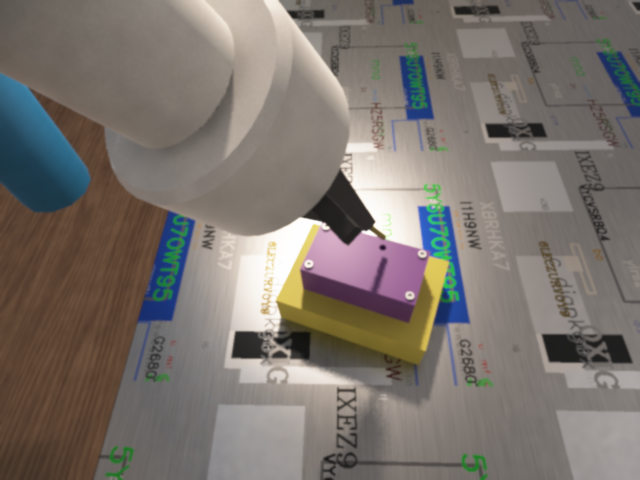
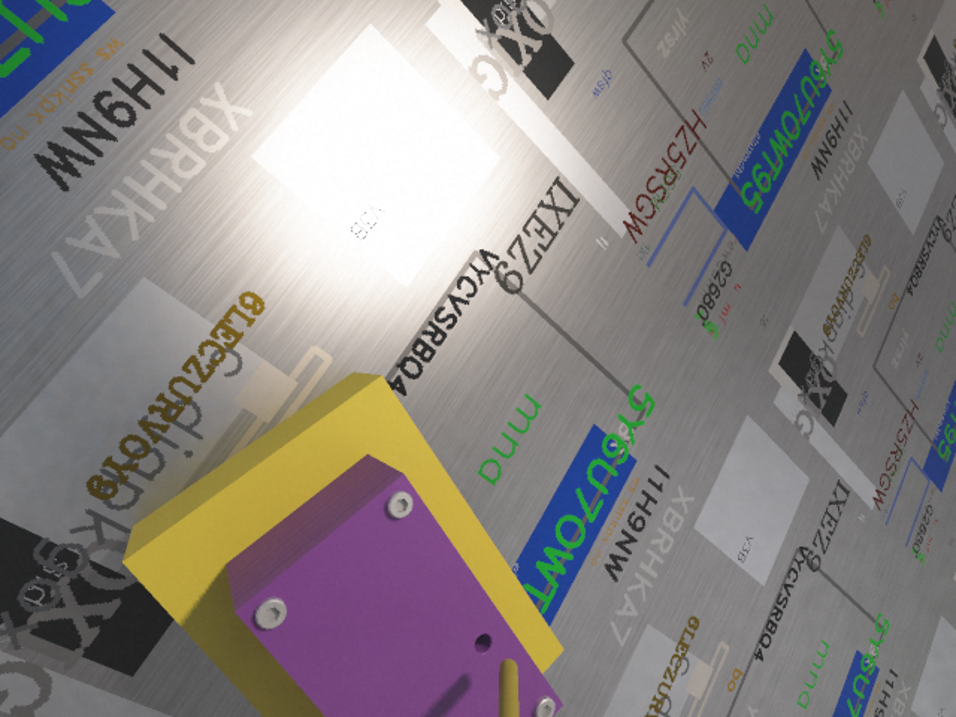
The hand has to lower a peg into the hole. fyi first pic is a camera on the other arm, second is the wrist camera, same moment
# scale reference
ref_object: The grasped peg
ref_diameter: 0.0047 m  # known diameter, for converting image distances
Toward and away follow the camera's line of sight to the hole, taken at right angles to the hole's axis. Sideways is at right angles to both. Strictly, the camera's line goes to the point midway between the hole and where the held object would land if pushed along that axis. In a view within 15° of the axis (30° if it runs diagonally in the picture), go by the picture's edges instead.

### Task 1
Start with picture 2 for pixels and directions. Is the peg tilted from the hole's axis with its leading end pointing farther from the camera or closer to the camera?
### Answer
Farther

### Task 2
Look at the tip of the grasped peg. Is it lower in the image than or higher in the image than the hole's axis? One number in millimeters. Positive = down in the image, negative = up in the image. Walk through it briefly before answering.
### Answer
Leading end at (508, 668), hole at (483, 644)
Gap along the axis ≈ 14.4 mm
Pushed straight in, it lands at (482, 642)
Its miss has a component of 0.5 px up in the image
Scale that way ≈ 3.83 px/mm
Offset = 0.5 / 3.83 = 0.1 mm
Final answer: -0.1

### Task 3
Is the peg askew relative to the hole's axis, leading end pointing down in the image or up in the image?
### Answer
Up

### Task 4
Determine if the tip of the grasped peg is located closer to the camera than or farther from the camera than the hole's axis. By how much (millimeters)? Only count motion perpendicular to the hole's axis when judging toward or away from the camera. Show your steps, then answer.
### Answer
Picture 2: leading end at (508, 668), hole at (483, 644)
Picture 1: leading end at (383, 237), hole at (382, 247)
Let g be the gap along the axis, d the offset away from picture 2's camera, and s the offset downward in picture 2
s ≈ -0.1 mm
In picture 2 it looks 8.4 mm out along the axis: 0.62 g + 0.78 d = 8.4
In picture 1 it looks -0.6 mm across the axis (right is positive): 1.0 d - 0.02 s = -0.6
Solving: g = 14.3 mm, d = -0.6 mm
Final answer: 0.6 mm closer

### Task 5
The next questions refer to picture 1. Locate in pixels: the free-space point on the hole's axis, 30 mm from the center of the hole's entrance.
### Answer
(386, 225)

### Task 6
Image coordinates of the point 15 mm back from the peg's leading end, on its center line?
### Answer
(377, 232)

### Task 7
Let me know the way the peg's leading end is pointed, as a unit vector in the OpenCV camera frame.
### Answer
[0.44, 0.21, 0.87]

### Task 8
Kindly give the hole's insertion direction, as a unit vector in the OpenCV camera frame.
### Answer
[0.04, 0.54, 0.84]

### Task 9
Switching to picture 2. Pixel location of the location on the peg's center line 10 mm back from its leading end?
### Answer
(508, 691)

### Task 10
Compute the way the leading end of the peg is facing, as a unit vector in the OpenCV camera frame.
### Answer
[0.05, -0.02, 1.00]

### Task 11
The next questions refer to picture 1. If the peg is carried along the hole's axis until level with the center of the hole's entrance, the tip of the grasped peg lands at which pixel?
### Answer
(382, 247)

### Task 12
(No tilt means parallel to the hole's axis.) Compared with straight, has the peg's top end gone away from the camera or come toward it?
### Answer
Toward

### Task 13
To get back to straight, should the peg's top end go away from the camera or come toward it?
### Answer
Away
